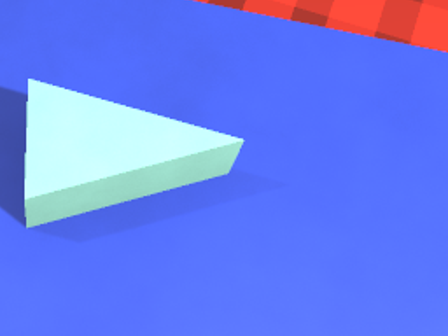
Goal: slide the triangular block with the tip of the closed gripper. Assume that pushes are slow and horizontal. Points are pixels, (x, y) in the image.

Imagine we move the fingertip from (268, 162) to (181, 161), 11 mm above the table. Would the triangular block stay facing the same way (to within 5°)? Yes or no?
Yes
